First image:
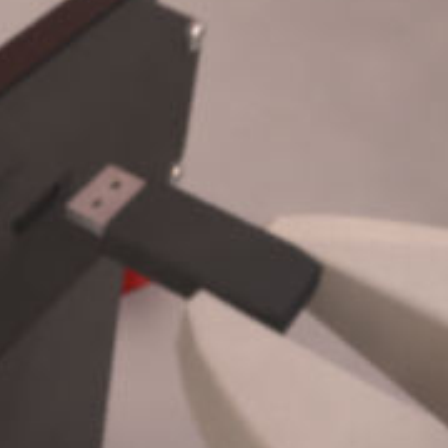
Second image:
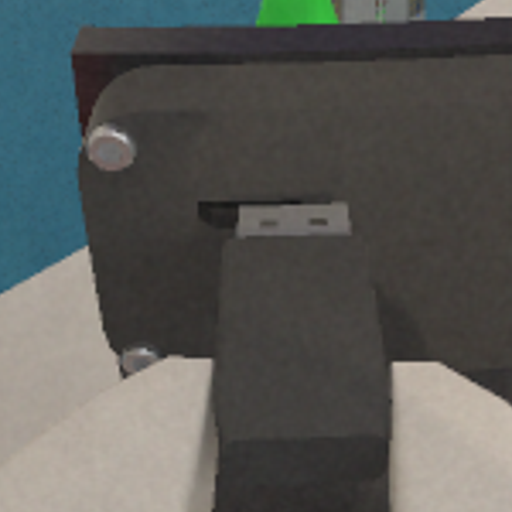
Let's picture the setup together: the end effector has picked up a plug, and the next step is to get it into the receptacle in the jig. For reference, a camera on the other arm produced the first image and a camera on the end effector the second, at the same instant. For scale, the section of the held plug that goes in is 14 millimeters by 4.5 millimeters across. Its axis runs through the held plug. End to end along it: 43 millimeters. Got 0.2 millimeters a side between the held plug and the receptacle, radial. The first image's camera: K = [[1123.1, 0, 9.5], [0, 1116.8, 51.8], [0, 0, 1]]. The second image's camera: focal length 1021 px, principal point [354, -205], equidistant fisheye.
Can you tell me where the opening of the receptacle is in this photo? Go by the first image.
[36, 211]
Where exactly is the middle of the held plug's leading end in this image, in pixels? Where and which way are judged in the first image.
[86, 193]
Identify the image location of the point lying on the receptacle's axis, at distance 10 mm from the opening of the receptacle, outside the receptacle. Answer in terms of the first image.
[80, 236]
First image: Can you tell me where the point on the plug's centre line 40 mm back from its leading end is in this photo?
[284, 294]
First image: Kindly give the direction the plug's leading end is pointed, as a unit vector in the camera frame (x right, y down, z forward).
[-0.79, -0.36, 0.50]
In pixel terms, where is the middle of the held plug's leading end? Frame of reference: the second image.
[293, 218]
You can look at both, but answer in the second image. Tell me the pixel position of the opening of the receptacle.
[250, 215]
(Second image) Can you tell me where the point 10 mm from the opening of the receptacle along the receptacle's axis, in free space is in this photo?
[249, 259]
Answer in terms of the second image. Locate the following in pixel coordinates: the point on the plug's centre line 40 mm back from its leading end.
[304, 440]
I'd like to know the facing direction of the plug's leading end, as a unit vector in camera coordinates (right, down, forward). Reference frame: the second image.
[-0.08, -0.20, 0.98]
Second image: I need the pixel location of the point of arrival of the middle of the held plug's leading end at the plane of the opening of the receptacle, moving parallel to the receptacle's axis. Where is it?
[292, 188]
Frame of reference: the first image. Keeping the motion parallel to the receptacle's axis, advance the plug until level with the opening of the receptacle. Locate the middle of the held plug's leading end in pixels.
[56, 176]
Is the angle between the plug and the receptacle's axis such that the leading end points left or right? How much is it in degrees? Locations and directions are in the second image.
Left, 1°
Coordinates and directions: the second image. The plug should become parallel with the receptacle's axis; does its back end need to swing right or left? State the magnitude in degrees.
Left, 1°
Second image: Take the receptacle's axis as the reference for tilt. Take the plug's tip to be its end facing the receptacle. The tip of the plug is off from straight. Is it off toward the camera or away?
away
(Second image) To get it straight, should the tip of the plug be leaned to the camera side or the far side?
Lean it 2° to the camera side.
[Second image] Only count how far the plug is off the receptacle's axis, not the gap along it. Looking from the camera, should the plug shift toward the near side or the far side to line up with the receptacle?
Far side
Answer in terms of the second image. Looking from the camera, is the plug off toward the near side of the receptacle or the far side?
Near side
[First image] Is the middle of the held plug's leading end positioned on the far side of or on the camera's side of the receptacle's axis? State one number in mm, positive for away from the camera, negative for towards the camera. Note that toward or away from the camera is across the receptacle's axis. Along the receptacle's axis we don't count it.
0.3
